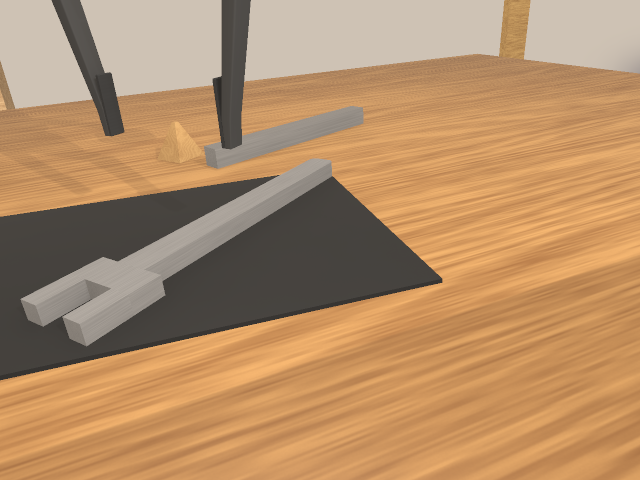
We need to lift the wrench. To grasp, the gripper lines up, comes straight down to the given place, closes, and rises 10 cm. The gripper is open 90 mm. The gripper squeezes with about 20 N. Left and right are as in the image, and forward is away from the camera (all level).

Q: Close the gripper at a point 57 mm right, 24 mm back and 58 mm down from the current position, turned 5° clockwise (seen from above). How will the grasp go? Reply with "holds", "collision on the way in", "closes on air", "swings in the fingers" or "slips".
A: collision on the way in
